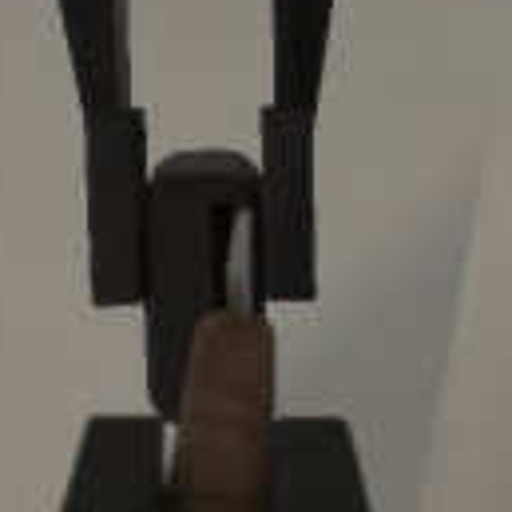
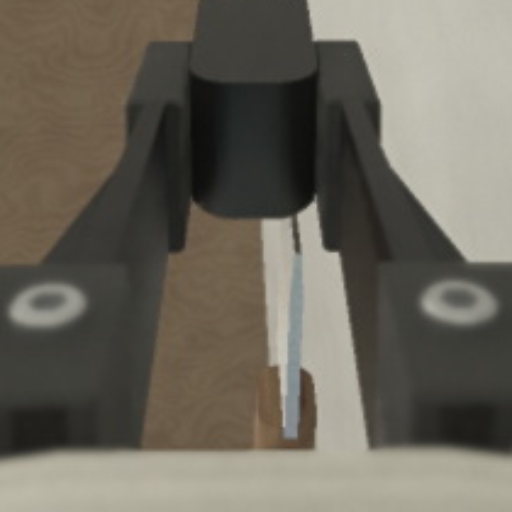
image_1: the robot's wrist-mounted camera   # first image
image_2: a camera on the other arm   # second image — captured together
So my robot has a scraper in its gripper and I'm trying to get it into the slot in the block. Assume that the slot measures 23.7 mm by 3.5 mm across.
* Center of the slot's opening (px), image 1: [225, 280]
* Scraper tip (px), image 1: [245, 282]
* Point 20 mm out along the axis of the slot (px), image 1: [221, 315]
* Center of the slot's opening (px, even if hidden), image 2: [274, 168]
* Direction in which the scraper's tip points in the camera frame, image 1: [0.01, -0.25, 0.97]

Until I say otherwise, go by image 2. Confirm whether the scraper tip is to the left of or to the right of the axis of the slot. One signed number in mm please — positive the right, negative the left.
+3.1

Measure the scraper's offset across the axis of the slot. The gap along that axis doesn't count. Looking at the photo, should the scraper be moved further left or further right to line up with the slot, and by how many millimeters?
Further left, 3.1 mm

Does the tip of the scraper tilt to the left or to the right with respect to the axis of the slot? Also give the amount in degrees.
1.4 degrees right

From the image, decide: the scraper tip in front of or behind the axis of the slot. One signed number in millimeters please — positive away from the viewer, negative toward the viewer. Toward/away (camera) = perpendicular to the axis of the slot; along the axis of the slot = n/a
-1.2

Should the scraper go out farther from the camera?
Yes
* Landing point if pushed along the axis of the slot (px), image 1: [245, 272]
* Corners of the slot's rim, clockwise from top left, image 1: [210, 202], [234, 202], [239, 357], [216, 357]
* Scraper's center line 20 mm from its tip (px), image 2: [289, 315]
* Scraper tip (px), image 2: [293, 211]
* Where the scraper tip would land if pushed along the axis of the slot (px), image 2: [293, 172]

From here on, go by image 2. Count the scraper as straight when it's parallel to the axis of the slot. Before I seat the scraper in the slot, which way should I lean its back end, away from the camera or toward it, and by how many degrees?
Toward the camera, by 2.4 degrees.

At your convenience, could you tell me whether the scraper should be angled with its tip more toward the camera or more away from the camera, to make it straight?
Away
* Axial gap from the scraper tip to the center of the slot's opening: 6.8 mm
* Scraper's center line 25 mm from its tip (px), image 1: [238, 336]
